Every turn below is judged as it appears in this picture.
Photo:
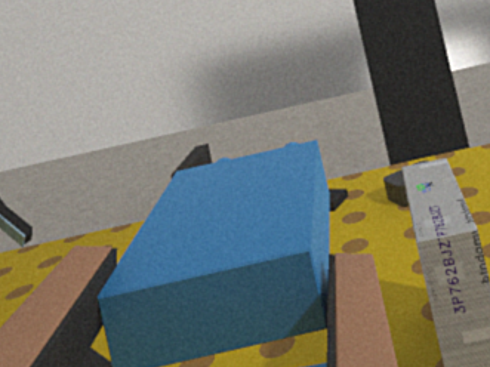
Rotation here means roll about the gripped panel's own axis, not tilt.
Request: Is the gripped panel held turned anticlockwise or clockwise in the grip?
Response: Anticlockwise
